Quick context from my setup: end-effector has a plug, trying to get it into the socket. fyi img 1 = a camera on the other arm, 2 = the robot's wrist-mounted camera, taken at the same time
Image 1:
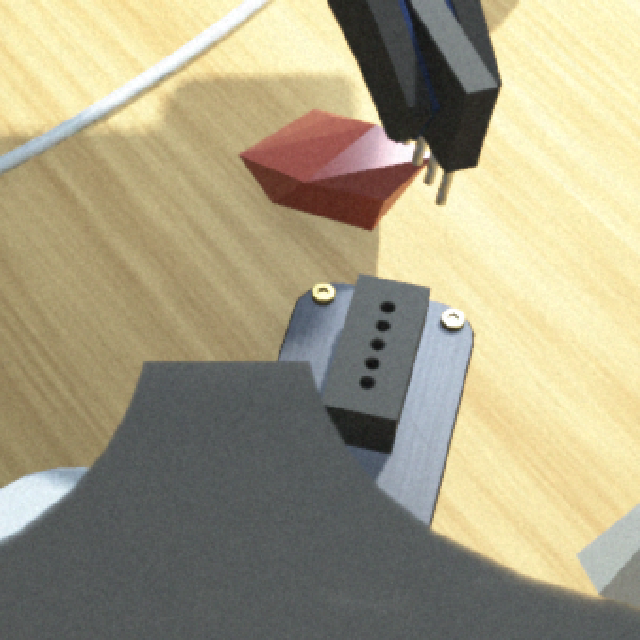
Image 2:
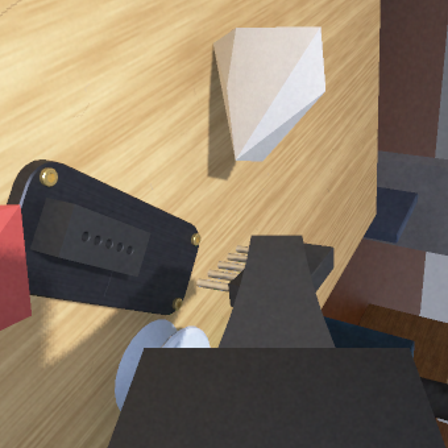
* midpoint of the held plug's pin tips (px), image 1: [416, 161]
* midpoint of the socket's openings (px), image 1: [377, 344]
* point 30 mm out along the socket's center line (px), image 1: [393, 233]
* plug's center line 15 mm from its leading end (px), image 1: [433, 94]
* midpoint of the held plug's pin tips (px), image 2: [219, 264]
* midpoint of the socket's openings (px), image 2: [109, 244]
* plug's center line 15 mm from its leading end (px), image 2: [271, 273]
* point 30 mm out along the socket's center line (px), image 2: [191, 265]
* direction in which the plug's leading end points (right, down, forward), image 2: [-0.91, -0.13, 0.39]
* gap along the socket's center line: 42.0 mm
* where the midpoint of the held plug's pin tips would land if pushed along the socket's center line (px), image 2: [97, 234]
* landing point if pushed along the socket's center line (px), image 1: [391, 324]
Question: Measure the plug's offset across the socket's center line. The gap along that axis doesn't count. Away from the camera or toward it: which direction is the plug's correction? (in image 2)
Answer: Away from the camera.
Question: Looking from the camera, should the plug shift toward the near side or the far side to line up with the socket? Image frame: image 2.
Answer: Far side
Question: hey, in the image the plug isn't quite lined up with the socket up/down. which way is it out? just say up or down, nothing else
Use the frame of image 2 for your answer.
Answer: up
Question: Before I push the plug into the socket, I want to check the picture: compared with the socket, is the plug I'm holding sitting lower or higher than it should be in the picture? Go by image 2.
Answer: higher
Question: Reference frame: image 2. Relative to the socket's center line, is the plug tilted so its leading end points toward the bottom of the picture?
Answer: yes
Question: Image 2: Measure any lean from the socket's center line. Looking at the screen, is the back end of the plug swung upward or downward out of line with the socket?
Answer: upward
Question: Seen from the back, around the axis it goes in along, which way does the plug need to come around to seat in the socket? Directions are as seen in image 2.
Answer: Clockwise
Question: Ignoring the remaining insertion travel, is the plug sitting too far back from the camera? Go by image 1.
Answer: Yes.
